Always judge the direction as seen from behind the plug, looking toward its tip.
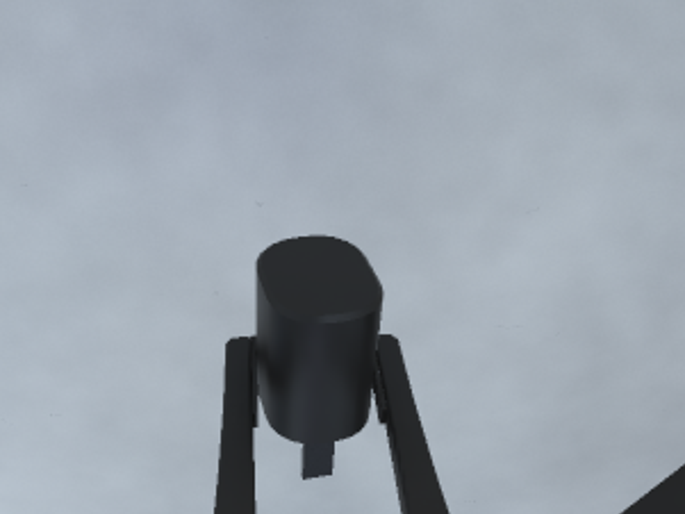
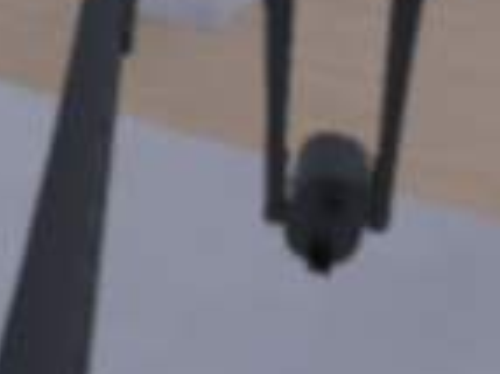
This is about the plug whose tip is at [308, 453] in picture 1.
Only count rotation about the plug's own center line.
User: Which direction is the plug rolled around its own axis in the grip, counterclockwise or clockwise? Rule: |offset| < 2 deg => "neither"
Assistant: counterclockwise

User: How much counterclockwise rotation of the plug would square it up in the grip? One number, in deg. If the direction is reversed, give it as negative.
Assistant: -11
